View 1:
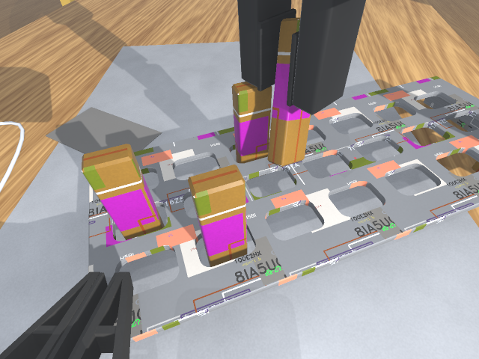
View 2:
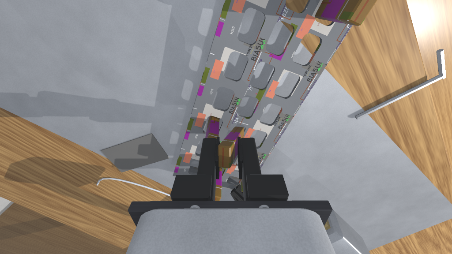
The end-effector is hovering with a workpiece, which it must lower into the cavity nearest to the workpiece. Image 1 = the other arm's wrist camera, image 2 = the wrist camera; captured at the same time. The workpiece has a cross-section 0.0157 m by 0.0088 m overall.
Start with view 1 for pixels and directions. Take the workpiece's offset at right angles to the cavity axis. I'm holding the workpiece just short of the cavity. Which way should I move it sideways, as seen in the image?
Left.
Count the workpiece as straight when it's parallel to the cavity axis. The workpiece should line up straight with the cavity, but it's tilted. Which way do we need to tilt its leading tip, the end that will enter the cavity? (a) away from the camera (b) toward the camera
a
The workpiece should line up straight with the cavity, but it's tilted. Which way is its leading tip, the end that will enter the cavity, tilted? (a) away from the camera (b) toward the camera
b
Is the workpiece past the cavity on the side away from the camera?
Yes
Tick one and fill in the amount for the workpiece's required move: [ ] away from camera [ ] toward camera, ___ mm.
Toward camera, 2.5 mm
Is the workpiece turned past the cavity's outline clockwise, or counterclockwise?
counterclockwise
